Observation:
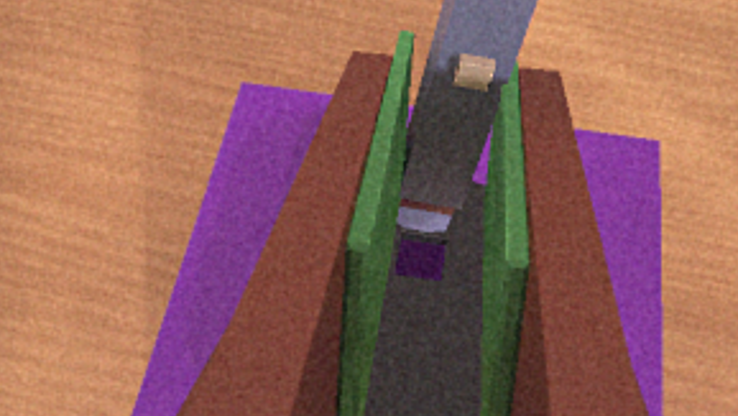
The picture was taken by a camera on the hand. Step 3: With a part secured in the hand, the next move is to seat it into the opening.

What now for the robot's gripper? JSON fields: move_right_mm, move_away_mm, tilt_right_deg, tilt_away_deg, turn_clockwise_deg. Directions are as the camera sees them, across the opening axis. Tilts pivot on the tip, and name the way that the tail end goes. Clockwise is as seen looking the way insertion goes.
{"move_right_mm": 0.7, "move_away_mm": 6.0, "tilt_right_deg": -8, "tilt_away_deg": -4, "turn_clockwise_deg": 3}
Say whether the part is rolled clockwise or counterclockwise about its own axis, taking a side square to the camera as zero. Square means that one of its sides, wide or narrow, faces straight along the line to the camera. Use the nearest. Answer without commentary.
Counterclockwise
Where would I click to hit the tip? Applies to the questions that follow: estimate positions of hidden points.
[417, 220]
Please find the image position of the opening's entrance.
[420, 255]
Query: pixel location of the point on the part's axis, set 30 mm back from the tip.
[475, 37]
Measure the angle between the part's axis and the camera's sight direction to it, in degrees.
35°
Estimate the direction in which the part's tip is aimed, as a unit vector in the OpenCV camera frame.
[-0.17, 0.71, 0.68]
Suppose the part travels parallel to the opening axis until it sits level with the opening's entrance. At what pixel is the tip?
[412, 298]
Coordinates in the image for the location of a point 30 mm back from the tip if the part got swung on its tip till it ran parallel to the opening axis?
[426, 50]
